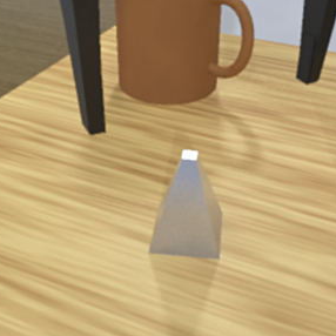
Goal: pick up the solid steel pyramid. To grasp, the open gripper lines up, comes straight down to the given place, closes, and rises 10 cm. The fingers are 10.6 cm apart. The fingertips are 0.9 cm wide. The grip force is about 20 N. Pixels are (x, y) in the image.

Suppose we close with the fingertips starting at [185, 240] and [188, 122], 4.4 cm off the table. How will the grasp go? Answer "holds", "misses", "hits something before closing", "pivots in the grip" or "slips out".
holds
